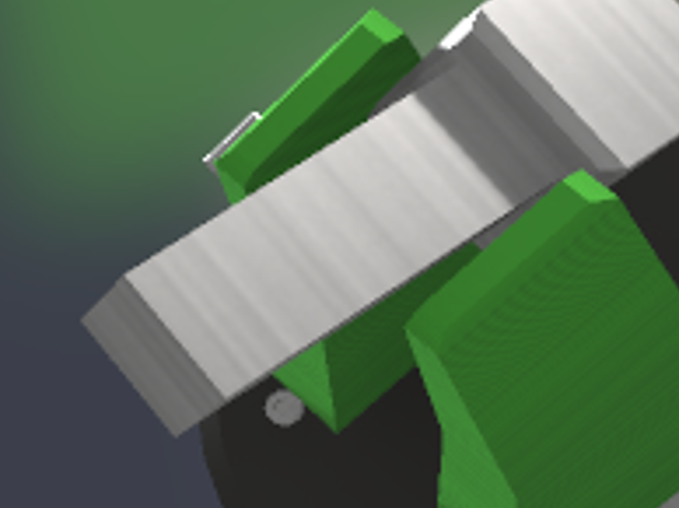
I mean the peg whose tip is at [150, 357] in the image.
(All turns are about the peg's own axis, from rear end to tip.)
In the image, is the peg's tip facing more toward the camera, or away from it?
Toward
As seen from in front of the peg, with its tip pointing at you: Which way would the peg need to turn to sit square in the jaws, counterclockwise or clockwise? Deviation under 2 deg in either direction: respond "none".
Counterclockwise
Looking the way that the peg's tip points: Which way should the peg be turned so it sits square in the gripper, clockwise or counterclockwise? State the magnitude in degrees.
13 deg clockwise
